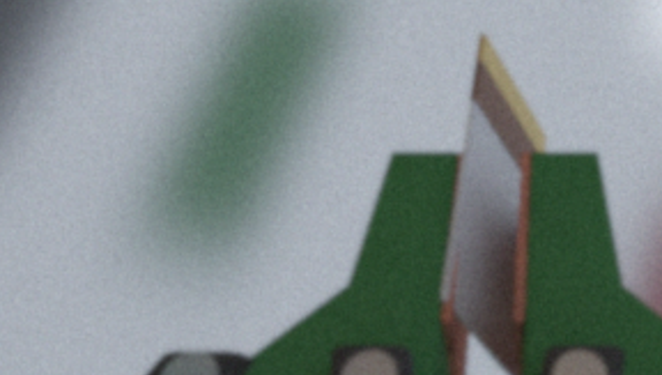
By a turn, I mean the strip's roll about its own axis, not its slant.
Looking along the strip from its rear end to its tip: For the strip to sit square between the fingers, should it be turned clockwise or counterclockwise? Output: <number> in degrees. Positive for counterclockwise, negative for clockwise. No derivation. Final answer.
-20
